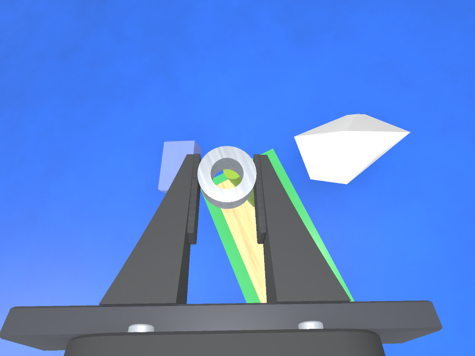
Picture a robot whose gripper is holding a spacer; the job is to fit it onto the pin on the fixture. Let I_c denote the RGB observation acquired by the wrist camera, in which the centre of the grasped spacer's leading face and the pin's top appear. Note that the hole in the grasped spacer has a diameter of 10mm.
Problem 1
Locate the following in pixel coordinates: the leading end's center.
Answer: (227, 183)
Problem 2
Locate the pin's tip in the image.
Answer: (233, 168)
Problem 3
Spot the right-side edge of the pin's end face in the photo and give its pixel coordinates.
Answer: (243, 168)
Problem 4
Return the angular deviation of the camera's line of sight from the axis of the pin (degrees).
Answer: 22
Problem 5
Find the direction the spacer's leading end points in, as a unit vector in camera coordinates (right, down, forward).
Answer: [-0.04, 0.29, 0.96]
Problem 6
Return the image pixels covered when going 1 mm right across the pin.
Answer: 2.5
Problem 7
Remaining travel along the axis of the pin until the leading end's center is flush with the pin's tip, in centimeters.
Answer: 1.1 cm
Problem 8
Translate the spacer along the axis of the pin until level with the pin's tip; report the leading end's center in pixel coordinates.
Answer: (233, 190)
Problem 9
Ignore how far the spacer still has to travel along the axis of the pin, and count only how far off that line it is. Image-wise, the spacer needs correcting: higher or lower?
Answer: Higher
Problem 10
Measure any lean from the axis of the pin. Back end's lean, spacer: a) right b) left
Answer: a
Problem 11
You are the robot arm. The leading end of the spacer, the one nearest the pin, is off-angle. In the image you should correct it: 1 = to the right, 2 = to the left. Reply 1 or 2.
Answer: 1
